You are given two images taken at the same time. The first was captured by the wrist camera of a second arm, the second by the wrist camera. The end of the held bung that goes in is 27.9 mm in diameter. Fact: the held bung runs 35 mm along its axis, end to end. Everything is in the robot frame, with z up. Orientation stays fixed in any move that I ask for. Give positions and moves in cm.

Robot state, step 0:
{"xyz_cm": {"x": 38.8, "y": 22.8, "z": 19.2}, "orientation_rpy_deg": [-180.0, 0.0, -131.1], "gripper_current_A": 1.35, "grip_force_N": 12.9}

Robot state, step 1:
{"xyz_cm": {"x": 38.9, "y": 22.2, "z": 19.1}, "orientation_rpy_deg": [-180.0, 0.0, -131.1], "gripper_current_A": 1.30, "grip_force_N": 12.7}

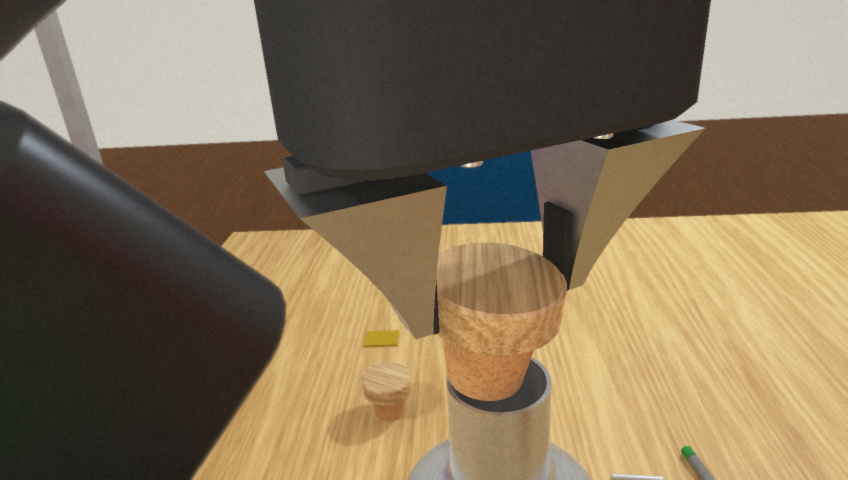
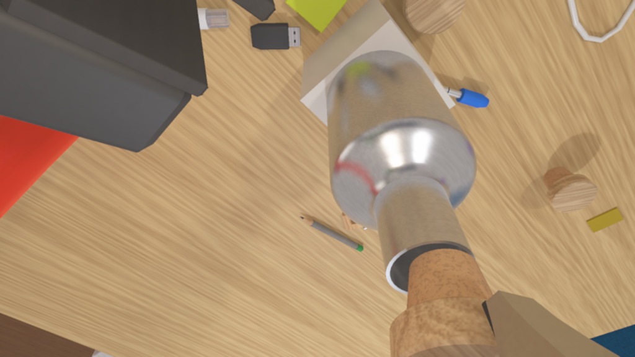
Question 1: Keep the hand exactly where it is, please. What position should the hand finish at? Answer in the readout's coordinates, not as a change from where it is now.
{"x": 38.9, "y": 22.2, "z": 19.1}
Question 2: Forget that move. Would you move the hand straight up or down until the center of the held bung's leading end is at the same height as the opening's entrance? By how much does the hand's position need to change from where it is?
{"x": 0.0, "y": 0.0, "z": -0.1}
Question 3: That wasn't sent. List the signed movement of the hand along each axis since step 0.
{"x": 0.1, "y": -0.6, "z": -0.1}
